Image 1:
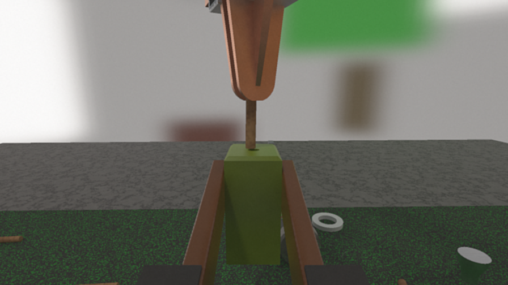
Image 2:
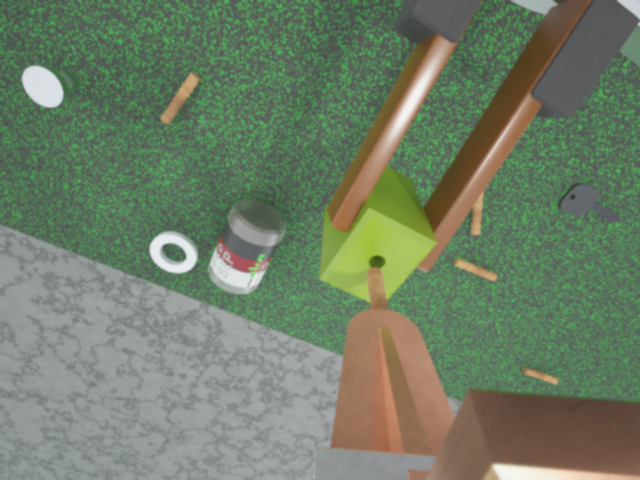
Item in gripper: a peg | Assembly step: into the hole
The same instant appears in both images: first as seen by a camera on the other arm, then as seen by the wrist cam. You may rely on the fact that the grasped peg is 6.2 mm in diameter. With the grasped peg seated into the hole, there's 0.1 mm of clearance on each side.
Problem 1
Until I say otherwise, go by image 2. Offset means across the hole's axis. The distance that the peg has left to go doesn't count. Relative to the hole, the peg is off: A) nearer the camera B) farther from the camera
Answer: B
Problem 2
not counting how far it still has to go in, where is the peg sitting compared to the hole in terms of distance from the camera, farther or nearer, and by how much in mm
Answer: farther, 5 mm
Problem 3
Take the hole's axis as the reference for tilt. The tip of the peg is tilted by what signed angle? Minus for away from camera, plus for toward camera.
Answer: -2°
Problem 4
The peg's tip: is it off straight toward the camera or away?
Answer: Away, by 2°.
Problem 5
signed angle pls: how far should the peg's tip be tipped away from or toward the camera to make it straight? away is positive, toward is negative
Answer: -2°
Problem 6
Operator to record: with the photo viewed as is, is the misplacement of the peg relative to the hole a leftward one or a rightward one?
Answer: Leftward
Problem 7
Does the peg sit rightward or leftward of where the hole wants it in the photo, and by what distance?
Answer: Leftward, 2 mm
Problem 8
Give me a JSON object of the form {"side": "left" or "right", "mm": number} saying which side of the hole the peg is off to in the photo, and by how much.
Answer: {"side": "left", "mm": 2}
